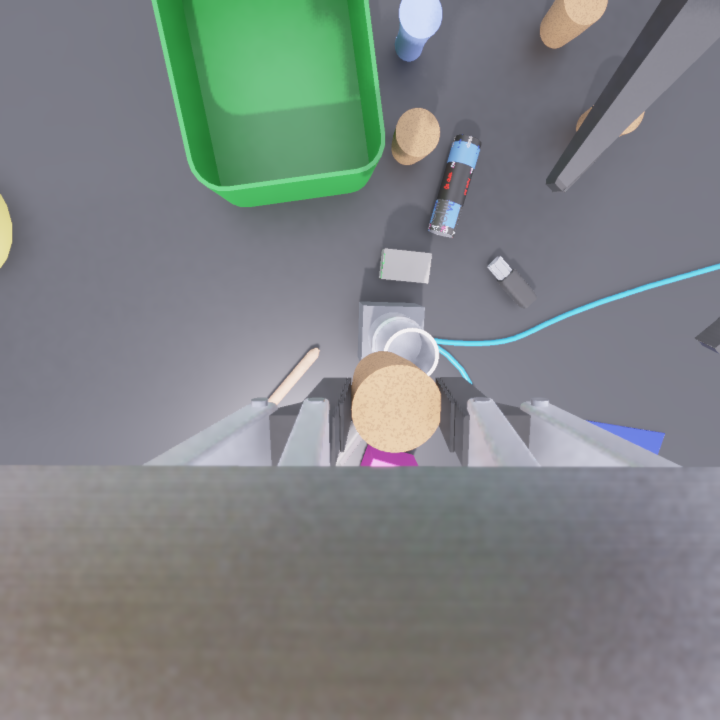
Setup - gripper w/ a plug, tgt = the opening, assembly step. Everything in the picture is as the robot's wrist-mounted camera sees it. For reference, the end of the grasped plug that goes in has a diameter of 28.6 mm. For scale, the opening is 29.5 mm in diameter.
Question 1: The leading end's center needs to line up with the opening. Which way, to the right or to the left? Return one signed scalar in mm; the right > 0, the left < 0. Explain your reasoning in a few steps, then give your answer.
Leading end at [382, 379], opening at [411, 356]
Gap along the axis ≈ 75.0 mm
Pushed straight in, it lands at [365, 347]
Its miss has a component of 45.4 px to the left
Scale that way ≈ 1.69 px/mm
Offset = 45.4 / 1.69 = 26.9 mm
=> +26.9
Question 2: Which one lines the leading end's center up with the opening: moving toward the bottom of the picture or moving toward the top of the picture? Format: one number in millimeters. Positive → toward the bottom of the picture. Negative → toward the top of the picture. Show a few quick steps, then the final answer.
Leading end at [382, 379], opening at [411, 356]
Gap along the axis ≈ 75.0 mm
Pushed straight in, it lands at [365, 347]
Its miss has a component of 9.4 px toward the top of the picture
Scale that way ≈ 1.68 px/mm
Offset = 9.4 / 1.68 = 5.6 mm
=> +5.6
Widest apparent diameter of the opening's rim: 50 px
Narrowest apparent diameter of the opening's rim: 48 px
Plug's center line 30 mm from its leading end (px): [393, 401]
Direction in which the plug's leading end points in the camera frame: [-0.10, -0.22, 0.97]
